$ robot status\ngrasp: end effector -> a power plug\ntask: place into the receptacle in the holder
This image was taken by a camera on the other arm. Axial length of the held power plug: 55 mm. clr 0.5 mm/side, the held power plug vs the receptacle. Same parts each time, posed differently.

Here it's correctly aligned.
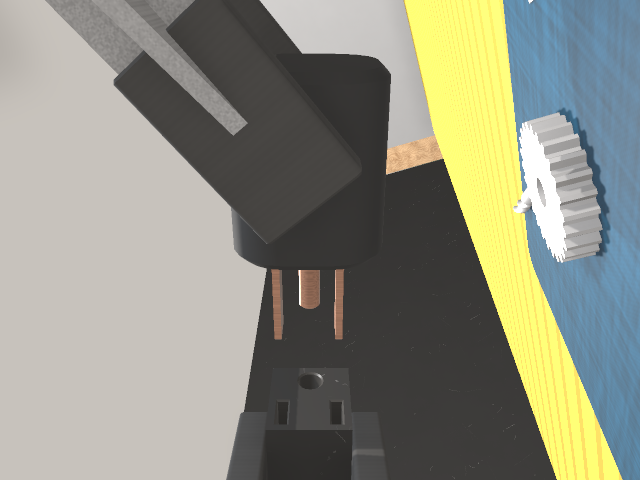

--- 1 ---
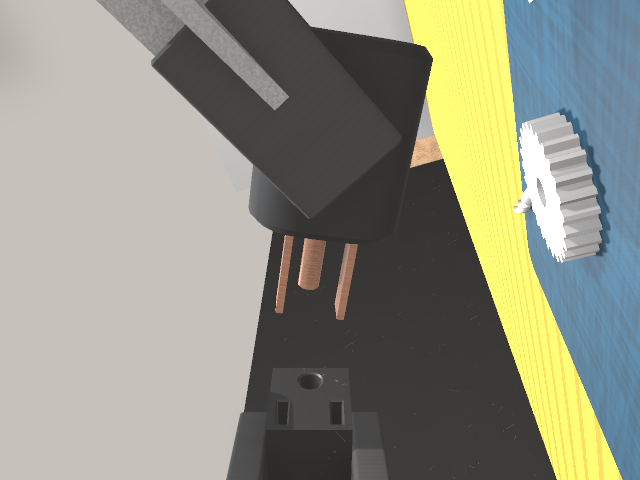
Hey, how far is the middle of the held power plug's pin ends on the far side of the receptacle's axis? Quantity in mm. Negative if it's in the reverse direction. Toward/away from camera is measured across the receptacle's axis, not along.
0.3

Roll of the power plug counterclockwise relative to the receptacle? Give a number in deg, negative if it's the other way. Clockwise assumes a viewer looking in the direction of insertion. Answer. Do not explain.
2

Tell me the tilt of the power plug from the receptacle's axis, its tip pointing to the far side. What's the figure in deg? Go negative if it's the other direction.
-3

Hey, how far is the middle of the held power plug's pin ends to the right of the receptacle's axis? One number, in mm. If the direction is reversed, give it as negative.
-0.1
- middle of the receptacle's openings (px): [309, 396]

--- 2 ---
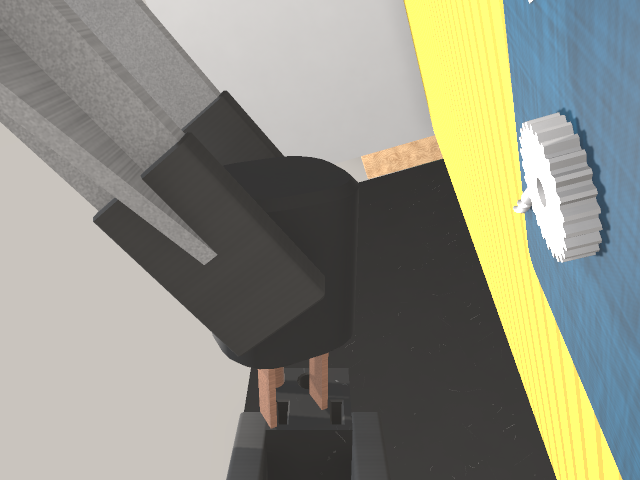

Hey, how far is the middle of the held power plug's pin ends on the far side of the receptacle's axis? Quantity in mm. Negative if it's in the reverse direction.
-1.0

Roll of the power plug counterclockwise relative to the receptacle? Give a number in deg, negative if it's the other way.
28

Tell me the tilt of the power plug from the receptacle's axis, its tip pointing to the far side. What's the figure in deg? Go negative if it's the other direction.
-1

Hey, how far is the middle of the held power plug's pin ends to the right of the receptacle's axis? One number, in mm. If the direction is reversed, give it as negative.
-6.0
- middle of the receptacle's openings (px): [309, 396]
